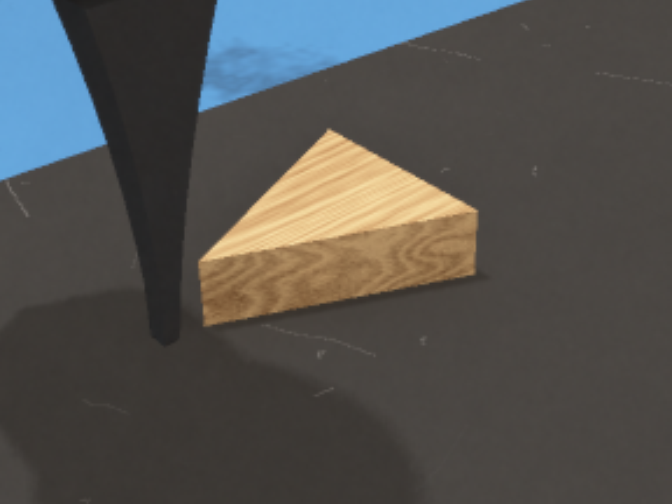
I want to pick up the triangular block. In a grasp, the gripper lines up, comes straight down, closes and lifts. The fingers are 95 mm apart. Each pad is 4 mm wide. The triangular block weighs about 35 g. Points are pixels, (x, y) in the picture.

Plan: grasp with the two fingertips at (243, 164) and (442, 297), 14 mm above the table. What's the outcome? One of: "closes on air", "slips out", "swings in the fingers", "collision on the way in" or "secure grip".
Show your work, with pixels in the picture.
Way in: clear.
The fingers overlap it by 9 mm from their tips.
Width at the pads: 43 mm
Once gripped, the pads press on it about 25° from head-on.
Weight: about 35 g
Center of mass: (337, 228), 2 mm horizontally from the middle of where it's gripped
The pads can hold that.
Answer: secure grip
